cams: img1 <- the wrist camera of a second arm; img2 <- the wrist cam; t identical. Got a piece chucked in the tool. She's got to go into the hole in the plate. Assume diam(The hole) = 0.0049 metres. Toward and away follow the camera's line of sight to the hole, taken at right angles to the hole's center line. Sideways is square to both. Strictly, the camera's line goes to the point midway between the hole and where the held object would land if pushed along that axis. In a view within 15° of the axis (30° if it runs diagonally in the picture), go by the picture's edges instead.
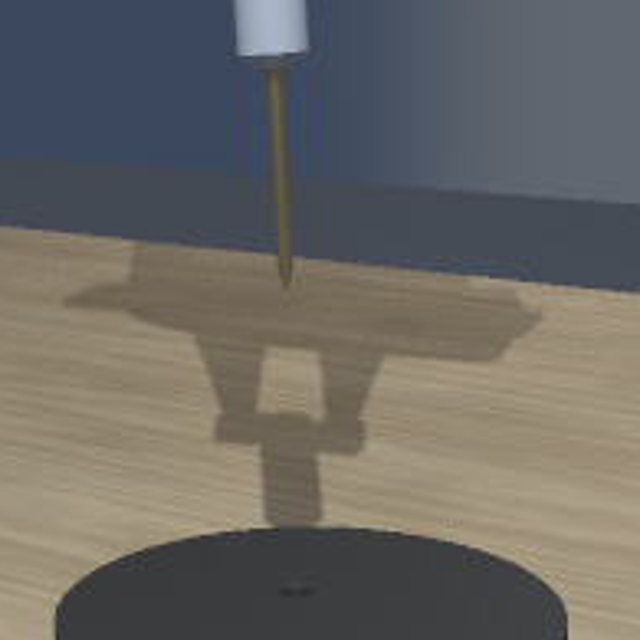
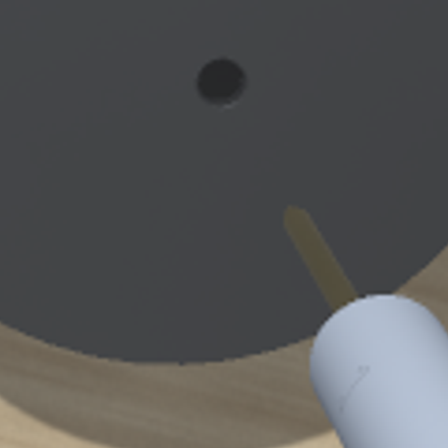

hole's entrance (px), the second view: [222, 84]

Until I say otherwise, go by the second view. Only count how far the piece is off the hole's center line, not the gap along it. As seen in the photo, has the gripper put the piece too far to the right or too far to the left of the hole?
It has put it too far to the right.

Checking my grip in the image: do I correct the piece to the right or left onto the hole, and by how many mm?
Left, 1 mm
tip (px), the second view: [288, 207]

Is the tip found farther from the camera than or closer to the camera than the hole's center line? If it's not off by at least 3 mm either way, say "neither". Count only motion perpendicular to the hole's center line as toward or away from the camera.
neither
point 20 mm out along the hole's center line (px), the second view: [246, 139]
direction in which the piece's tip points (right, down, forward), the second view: [-0.09, -0.38, 0.92]
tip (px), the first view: [286, 289]

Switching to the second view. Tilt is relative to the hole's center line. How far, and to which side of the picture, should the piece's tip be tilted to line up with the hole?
2° to the right
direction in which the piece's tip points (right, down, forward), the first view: [0.07, 0.97, 0.21]
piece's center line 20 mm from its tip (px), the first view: [278, 154]
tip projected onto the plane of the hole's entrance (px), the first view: [290, 596]
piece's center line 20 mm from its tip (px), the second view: [337, 289]
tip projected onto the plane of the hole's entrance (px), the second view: [223, 62]
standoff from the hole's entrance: 48 mm
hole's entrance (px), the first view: [295, 590]
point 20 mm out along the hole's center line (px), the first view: [293, 467]
